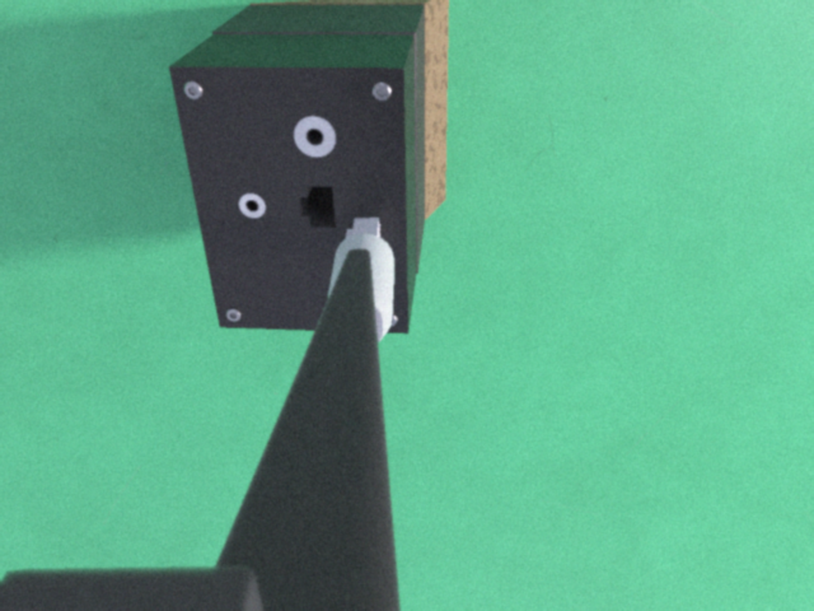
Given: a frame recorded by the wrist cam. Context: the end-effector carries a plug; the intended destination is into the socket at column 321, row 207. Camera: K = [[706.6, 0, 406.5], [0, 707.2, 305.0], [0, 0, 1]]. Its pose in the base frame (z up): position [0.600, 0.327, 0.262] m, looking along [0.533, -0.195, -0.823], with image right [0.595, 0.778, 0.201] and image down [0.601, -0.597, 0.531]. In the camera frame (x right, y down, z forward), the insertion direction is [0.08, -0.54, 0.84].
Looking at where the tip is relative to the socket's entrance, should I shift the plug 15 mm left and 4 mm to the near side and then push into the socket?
Not yet. Swing the plug's back end 4 degrees left, pivoting on its tip. Then make that move, and slide it straight in.

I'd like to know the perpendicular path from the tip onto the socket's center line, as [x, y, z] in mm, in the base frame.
[-13.9, -4.6, -3.4]

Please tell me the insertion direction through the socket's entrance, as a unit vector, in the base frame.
[0.16, 0.22, -0.96]

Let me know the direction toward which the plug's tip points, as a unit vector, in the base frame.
[0.12, 0.17, -0.98]

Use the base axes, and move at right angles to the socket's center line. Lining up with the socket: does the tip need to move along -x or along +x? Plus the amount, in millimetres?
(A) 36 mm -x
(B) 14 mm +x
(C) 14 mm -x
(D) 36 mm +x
C

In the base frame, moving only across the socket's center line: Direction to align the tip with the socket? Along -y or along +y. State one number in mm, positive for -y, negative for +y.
5

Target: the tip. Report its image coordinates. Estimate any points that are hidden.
x=368, y=236

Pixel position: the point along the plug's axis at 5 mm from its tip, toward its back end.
x=367, y=245

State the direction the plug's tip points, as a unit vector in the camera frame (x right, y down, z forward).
[0.01, -0.55, 0.84]

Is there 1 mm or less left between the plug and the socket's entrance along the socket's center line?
yes

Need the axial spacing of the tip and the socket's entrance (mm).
0 mm

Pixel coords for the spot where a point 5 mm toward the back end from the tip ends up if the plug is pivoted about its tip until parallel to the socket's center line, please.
x=365, y=245

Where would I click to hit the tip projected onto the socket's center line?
x=320, y=207

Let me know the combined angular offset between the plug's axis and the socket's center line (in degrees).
4 degrees
